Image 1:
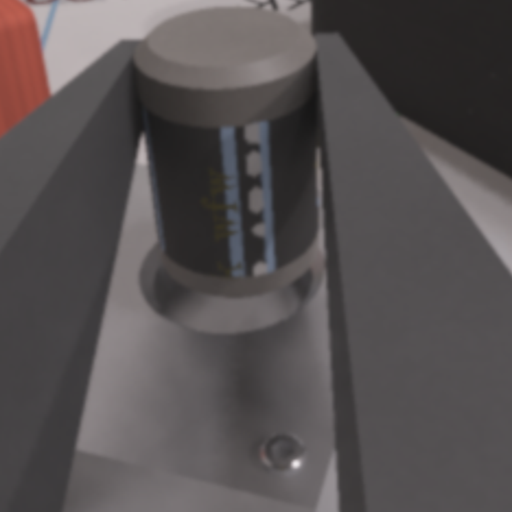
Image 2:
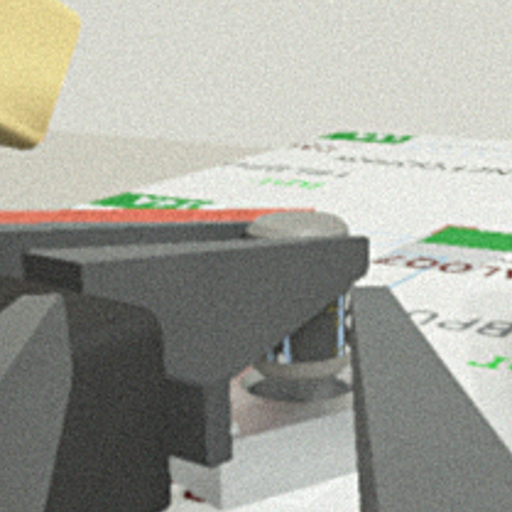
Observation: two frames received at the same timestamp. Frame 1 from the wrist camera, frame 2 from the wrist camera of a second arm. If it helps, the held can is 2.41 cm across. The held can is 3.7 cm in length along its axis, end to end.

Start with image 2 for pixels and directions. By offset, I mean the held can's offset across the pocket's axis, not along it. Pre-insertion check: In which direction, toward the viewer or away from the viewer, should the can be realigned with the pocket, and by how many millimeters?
Away from the viewer, 2.4 mm
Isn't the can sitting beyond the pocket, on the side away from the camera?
No
